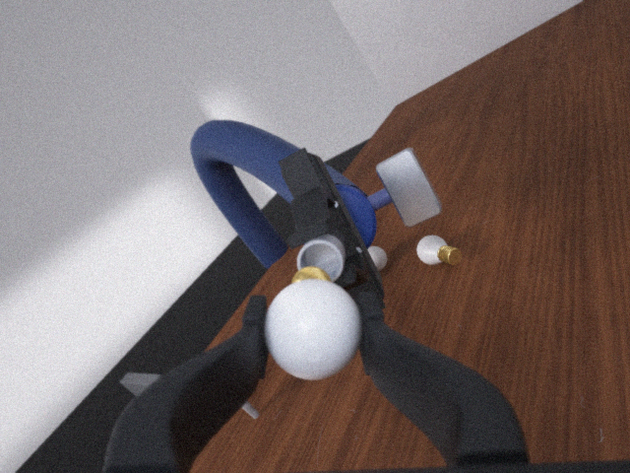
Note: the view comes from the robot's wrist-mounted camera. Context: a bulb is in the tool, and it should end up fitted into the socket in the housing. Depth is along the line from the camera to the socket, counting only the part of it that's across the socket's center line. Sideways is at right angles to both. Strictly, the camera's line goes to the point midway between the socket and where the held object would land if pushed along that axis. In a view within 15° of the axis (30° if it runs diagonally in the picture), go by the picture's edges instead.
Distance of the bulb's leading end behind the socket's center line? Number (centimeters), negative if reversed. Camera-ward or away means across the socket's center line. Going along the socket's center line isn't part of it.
0.5

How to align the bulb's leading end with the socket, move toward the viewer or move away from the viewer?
Toward

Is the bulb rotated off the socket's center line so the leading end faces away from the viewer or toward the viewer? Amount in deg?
2° toward

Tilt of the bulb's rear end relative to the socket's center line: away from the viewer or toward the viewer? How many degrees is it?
2° away

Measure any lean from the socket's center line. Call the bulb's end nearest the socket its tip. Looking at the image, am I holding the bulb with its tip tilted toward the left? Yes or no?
Yes

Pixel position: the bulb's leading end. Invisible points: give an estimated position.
(311, 284)

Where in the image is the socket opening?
(320, 263)

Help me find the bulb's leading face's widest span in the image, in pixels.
37

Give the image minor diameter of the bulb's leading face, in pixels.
35

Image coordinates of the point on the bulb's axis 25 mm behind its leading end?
(312, 312)

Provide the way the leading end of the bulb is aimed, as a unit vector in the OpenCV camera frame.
[-0.03, -0.26, 0.97]

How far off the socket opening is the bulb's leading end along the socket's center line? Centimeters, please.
Can't tell exactly when looking along the axis: about 1.4 to 3.2 cm. A look from the side would help.

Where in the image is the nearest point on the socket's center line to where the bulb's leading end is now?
(315, 273)

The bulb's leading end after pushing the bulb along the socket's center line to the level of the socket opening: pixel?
(316, 273)

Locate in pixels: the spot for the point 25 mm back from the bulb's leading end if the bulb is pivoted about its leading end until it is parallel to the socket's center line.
(302, 305)

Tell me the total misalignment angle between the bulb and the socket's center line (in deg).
10
